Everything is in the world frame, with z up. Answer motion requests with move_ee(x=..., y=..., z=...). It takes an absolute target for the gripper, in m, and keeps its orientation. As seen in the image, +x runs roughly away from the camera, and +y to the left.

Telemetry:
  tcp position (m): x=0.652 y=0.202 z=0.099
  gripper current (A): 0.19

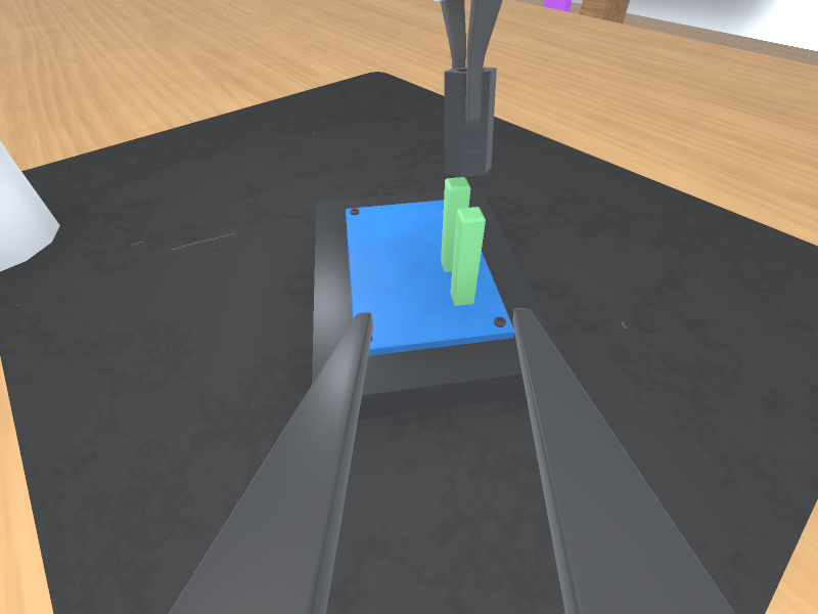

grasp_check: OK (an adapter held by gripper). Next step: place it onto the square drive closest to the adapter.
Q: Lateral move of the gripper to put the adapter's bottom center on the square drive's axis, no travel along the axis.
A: move_ee(x=0.651, y=0.206, z=0.099)
